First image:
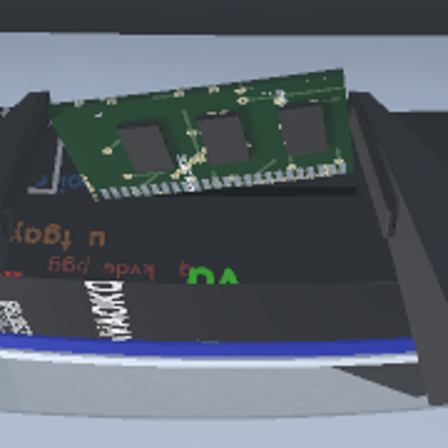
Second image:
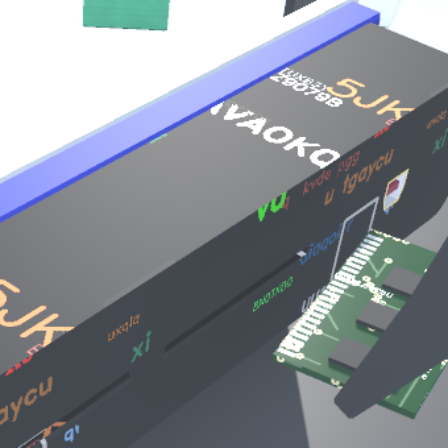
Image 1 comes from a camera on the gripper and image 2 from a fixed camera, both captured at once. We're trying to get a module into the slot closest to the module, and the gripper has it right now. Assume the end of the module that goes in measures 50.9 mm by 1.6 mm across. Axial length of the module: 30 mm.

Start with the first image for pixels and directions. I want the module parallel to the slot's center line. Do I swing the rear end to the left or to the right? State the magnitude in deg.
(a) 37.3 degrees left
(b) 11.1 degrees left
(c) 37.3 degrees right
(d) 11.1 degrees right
d
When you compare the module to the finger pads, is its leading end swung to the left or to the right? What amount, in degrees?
11.1 degrees right
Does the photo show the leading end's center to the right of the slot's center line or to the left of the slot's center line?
left
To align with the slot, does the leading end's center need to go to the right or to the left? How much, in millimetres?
3.5 mm right
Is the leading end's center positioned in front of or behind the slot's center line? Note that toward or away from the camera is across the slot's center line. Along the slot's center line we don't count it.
in front
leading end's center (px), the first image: (221, 185)
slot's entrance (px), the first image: (238, 189)
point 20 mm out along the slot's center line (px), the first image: (242, 137)
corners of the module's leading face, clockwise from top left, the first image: (98, 193), (349, 166), (350, 173), (97, 200)
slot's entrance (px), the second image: (242, 297)
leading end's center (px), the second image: (324, 290)
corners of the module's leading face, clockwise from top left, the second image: (369, 229), (368, 235), (272, 358), (273, 352)
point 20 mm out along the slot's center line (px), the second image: (316, 340)
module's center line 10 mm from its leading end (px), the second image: (368, 307)
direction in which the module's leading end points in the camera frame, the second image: [-0.86, -0.41, 0.32]
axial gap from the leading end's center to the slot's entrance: 17.1 mm
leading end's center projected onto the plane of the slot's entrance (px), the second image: (259, 255)
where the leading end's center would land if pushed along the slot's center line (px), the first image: (219, 227)
